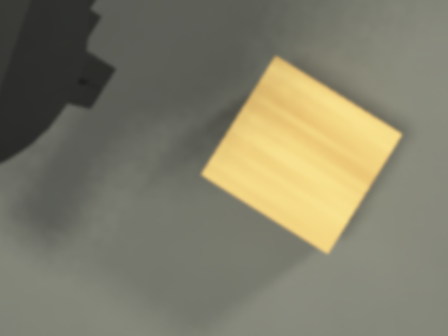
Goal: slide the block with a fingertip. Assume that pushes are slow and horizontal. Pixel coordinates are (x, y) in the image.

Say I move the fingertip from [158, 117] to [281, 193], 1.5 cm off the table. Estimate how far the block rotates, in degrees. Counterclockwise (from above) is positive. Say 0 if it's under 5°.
27

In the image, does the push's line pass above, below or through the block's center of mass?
Below it

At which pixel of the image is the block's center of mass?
[304, 155]
